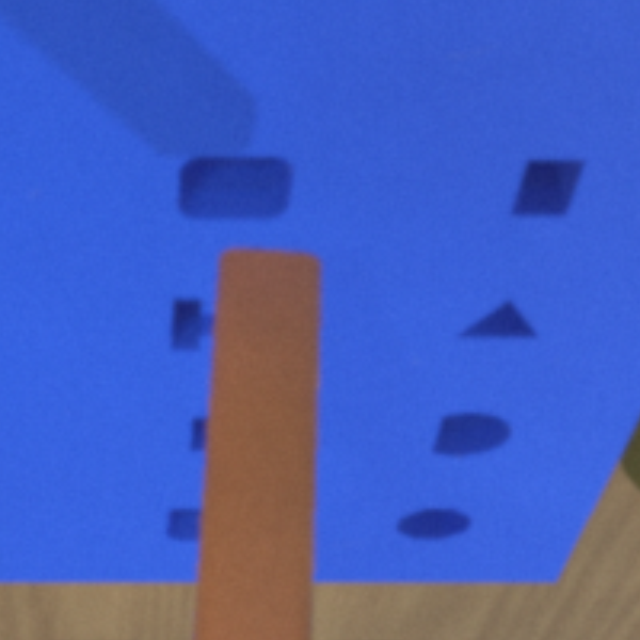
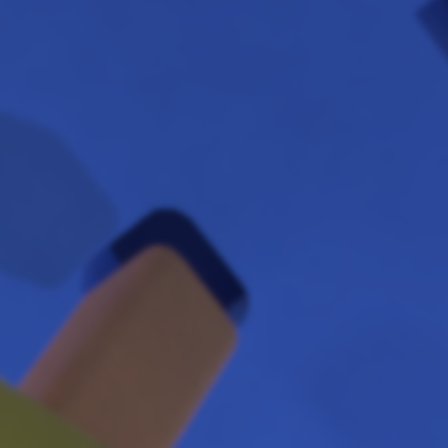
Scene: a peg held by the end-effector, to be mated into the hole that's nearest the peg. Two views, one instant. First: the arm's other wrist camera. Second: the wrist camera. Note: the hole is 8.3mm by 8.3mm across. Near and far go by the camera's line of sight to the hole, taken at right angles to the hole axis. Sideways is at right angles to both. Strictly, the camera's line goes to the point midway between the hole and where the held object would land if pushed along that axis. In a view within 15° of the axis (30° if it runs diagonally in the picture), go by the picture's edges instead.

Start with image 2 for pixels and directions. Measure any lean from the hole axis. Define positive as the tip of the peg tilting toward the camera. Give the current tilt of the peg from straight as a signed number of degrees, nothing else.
4.5
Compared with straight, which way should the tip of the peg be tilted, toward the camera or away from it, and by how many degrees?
Away from the camera, 4.5°
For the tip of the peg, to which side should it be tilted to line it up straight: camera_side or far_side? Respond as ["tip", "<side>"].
["tip", "far_side"]
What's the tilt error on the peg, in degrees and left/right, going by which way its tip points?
2.1° right
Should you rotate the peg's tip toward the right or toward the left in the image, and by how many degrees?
Toward the left, 2.1°
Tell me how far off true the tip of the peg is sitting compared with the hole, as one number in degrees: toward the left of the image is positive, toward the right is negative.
-2.1°
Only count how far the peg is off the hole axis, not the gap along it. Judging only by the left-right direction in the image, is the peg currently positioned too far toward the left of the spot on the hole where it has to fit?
No
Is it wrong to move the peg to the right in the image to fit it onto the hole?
Yes
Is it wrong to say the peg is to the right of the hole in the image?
No
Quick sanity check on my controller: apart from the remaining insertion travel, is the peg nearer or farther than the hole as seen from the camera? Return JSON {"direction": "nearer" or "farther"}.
{"direction": "nearer"}
